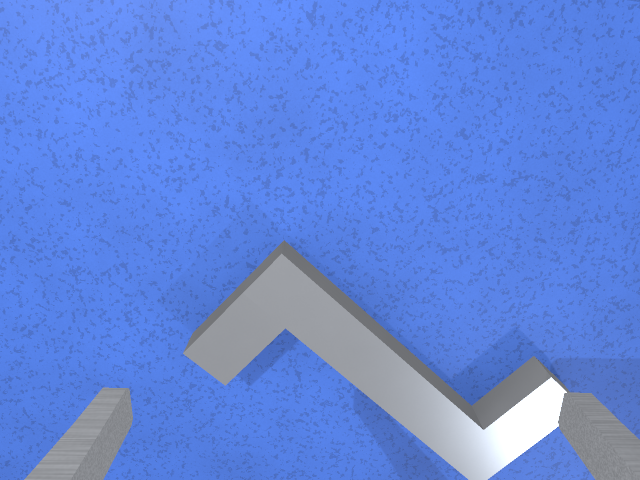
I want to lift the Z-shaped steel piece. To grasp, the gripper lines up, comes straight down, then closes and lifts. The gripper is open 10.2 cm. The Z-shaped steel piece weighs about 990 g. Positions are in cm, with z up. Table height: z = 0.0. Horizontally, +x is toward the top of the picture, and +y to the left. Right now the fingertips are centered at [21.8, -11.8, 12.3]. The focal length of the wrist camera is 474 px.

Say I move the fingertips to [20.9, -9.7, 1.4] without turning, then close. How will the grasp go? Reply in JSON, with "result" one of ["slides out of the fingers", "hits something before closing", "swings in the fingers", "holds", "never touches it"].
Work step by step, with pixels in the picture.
Open fingertips: [172, 267] and [394, 271]
Their height above the table: 1.4 cm
Way in: clear.
The fingers overlap it by 0.5 cm from their tips.
They meet a corner or a slope.
That's too steep for friction to hold.
Answer: {"result": "slides out of the fingers"}
